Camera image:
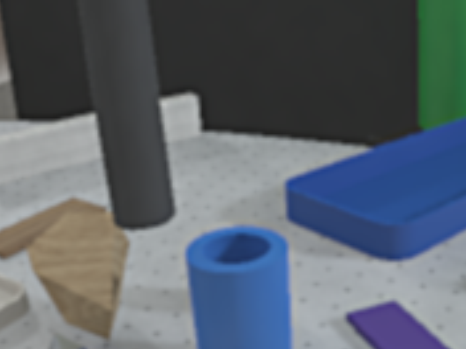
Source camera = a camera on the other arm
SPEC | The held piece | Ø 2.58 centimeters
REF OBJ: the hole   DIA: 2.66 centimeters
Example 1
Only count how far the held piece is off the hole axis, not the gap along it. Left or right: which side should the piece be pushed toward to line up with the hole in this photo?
right
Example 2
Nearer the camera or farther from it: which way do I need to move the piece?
Nearer the camera.
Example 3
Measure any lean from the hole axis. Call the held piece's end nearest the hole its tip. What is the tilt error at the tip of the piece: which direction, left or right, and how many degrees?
Right, 2°
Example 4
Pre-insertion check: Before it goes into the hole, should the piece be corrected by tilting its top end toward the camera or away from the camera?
Its top end should be tilted 8° toward the camera.
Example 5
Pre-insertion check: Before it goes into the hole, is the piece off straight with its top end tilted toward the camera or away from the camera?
Its top end is tilted 8° away from the camera.
